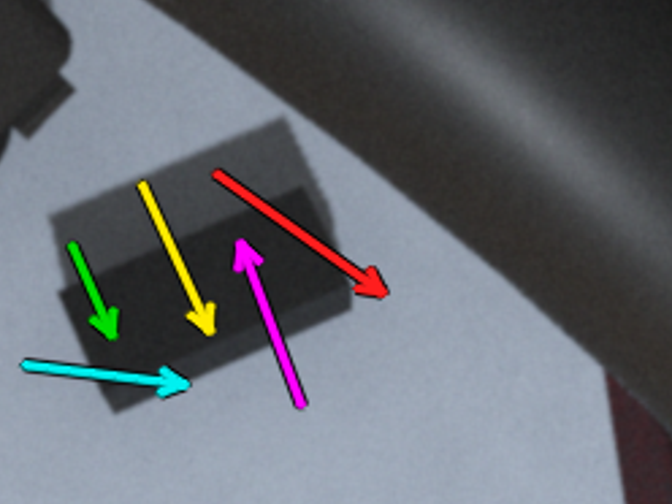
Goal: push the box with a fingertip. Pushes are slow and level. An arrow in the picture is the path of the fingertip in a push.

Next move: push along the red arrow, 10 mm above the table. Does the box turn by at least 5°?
Yes.
